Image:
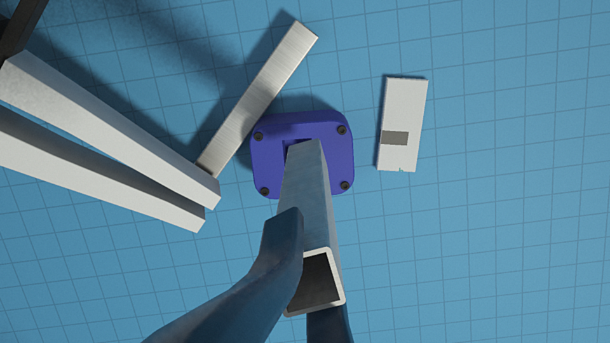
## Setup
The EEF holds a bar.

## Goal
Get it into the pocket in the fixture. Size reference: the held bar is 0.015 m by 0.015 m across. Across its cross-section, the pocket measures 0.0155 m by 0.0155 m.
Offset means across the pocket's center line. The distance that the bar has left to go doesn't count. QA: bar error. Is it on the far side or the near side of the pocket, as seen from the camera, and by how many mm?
Near side, 7.0 mm
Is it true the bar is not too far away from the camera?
Yes
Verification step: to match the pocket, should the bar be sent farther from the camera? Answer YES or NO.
YES
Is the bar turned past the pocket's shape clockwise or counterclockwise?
counterclockwise
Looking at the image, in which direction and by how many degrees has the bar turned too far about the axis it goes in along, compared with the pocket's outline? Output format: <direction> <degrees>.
counterclockwise 11
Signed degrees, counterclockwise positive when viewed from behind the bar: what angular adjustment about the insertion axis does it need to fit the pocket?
-11
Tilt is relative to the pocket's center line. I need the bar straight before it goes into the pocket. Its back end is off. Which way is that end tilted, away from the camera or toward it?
Toward the camera.
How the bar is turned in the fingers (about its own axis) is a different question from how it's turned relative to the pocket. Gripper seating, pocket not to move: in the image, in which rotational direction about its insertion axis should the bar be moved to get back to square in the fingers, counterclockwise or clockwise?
Counterclockwise
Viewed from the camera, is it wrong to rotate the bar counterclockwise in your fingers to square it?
No
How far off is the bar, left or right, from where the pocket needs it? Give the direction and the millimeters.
4.9 mm right
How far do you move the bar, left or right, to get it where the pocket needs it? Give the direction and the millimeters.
4.9 mm left
